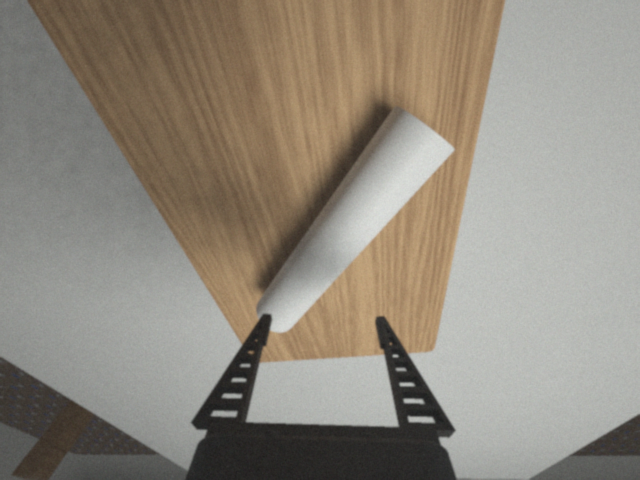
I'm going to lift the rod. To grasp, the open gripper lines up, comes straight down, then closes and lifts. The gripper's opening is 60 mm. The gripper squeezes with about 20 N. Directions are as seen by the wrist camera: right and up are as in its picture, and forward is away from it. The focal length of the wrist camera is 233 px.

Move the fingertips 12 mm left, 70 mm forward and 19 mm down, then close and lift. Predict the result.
A finger hits the rod on the way in.

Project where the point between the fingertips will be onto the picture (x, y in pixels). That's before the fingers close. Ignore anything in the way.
[308, 313]

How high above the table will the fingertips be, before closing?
24 mm

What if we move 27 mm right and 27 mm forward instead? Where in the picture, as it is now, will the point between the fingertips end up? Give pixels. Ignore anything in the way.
[361, 304]

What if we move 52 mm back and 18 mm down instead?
[325, 416]

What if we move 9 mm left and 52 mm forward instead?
[311, 296]

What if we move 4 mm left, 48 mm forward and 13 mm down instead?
[317, 313]

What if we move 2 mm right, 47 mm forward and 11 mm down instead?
[325, 311]

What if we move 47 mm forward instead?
[322, 297]

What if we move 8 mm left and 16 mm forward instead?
[310, 310]

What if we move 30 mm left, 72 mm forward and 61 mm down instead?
[288, 358]
